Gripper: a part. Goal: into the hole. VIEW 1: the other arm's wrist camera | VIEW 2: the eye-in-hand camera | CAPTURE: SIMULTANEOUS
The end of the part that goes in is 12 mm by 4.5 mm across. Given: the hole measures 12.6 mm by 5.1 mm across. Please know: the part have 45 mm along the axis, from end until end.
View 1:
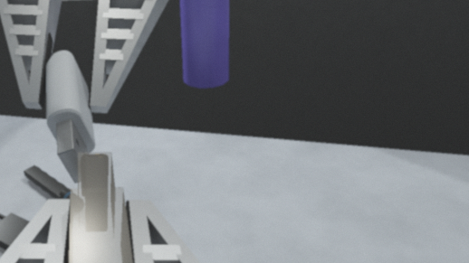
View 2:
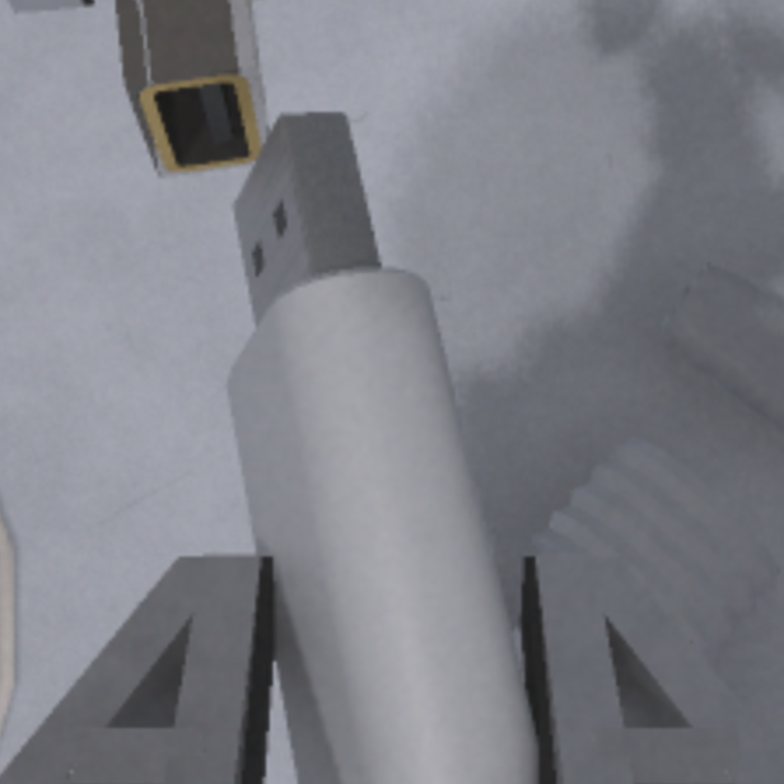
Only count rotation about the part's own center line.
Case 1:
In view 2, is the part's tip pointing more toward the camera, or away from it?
Away
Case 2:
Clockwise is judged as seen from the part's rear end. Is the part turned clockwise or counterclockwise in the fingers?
Clockwise
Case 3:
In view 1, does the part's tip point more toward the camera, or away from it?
Toward
